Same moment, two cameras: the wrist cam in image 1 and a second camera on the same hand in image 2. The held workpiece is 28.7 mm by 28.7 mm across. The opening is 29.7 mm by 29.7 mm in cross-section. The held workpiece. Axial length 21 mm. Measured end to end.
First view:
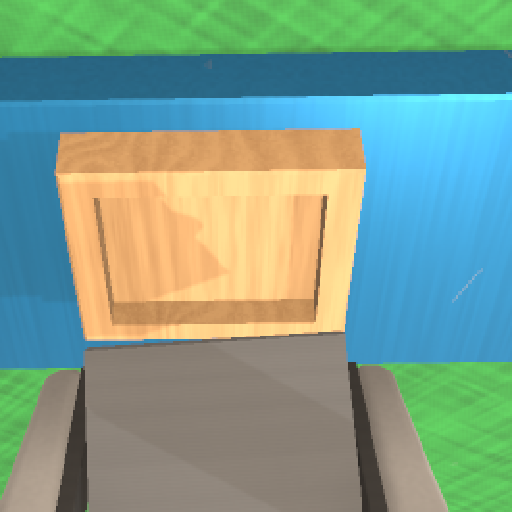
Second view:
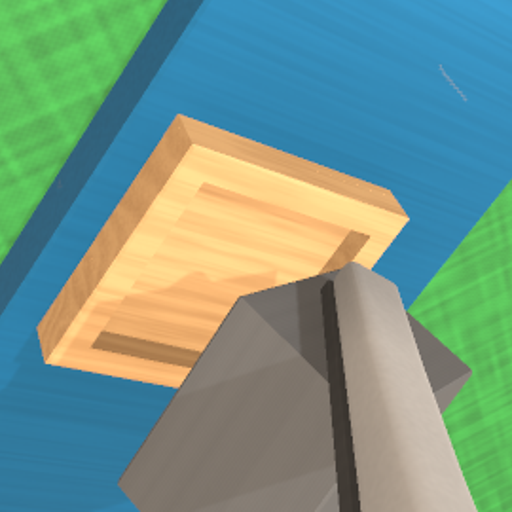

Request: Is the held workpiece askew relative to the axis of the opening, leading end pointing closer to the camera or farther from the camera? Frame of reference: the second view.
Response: closer
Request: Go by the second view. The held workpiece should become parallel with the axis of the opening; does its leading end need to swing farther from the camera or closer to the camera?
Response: farther
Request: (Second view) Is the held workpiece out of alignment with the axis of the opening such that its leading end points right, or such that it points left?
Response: left
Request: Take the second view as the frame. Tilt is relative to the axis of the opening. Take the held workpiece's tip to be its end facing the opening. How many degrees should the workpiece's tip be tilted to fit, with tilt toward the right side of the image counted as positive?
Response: 20°
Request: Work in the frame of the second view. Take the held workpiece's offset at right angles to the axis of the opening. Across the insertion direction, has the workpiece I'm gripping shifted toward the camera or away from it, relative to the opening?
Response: It has shifted toward the camera.
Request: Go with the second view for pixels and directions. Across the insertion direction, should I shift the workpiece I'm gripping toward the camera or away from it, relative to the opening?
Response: I should shift it away from the camera.
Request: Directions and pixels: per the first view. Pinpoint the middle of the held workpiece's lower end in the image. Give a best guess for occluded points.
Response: x=213, y=344
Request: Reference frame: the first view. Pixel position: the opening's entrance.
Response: x=212, y=264
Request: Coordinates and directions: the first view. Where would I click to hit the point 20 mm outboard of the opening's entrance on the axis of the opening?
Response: x=213, y=400
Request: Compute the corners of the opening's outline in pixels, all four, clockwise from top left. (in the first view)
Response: x=93, y=197, x=328, y=194, x=315, y=322, x=111, y=325
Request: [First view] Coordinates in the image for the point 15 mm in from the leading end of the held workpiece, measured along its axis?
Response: x=221, y=475
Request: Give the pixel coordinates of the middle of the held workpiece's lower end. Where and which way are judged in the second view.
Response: x=242, y=365
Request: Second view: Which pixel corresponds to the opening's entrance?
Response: x=234, y=290
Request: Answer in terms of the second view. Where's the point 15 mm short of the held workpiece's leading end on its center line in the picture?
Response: x=328, y=453
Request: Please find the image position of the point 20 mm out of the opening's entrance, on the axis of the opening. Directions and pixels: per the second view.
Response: x=284, y=401
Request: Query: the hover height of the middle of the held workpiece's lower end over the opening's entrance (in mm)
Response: 15.1 mm
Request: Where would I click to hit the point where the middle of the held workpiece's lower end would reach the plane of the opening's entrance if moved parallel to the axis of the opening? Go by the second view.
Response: x=207, y=283
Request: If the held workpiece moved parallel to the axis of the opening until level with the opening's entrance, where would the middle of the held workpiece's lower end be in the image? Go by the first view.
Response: x=212, y=243
